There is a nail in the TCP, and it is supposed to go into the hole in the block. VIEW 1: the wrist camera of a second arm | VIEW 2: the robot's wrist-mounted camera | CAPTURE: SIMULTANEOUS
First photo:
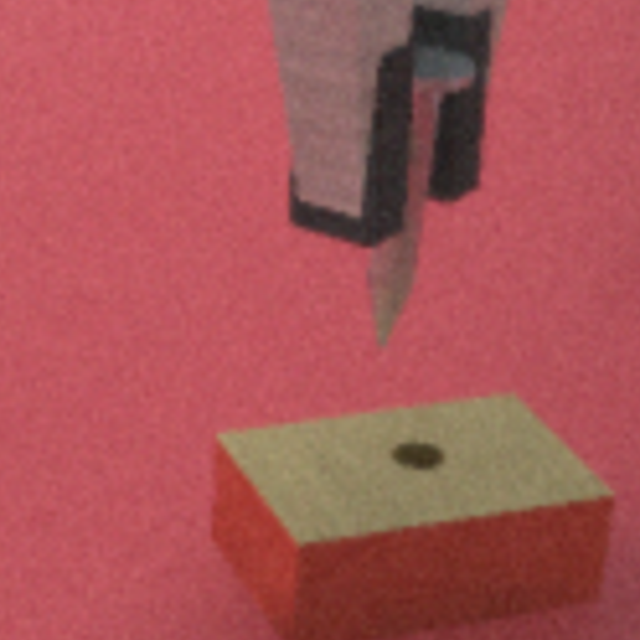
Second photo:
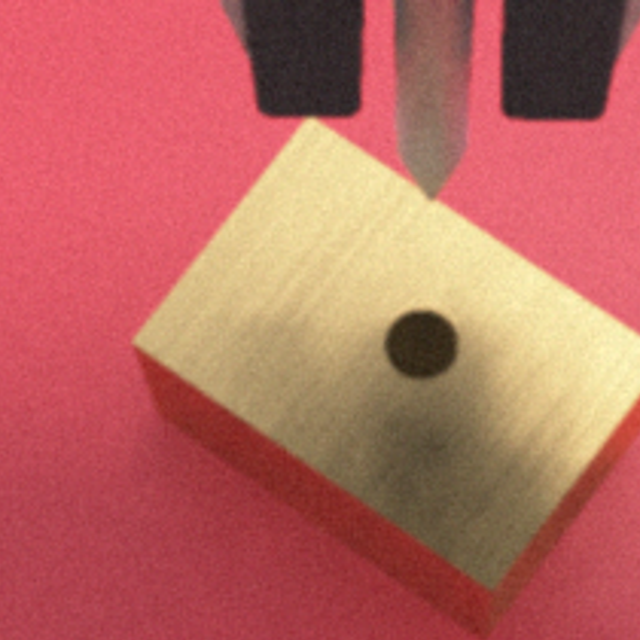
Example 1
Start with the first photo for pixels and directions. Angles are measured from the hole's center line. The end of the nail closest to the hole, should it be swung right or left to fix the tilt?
It should be swung right.
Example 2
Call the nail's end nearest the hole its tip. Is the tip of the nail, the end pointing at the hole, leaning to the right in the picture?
No
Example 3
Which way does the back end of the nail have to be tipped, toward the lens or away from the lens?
Away from the lens
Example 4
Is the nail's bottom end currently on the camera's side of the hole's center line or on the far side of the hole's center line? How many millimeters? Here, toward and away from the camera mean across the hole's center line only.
3 mm to the far side
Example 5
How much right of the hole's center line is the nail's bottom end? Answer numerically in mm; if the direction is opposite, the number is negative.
-4
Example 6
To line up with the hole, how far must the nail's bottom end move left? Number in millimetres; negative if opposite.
-4
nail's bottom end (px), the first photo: (381, 346)
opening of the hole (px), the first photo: (418, 455)
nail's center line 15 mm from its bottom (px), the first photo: (401, 198)
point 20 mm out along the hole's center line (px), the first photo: (434, 257)
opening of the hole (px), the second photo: (421, 344)
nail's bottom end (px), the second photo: (430, 197)
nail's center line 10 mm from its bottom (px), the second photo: (432, 110)
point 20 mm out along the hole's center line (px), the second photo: (425, 174)
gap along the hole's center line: 10 mm
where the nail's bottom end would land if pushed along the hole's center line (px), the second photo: (428, 276)
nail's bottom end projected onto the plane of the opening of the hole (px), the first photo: (374, 438)
